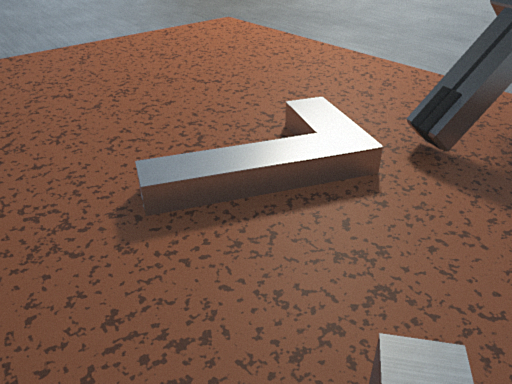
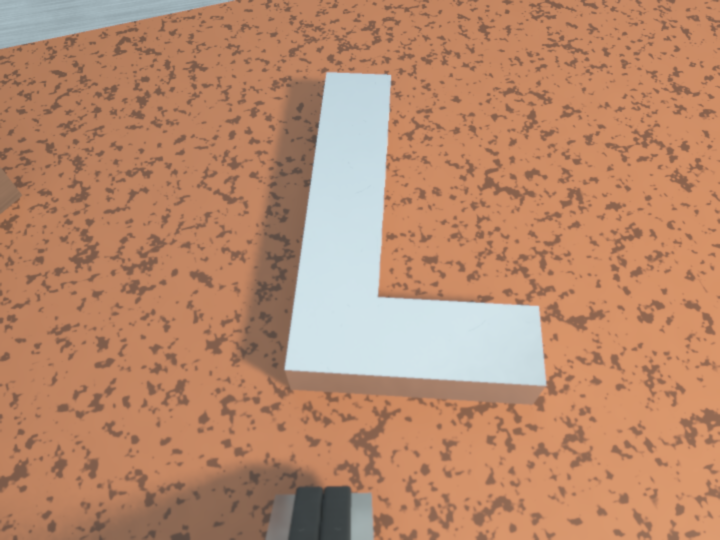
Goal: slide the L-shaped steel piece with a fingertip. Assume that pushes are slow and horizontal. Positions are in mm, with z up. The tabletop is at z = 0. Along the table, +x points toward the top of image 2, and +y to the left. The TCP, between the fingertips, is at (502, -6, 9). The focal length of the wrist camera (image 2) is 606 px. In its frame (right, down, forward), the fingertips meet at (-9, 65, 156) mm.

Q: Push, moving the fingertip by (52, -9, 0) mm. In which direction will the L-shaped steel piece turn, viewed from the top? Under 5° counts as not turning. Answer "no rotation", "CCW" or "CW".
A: no rotation
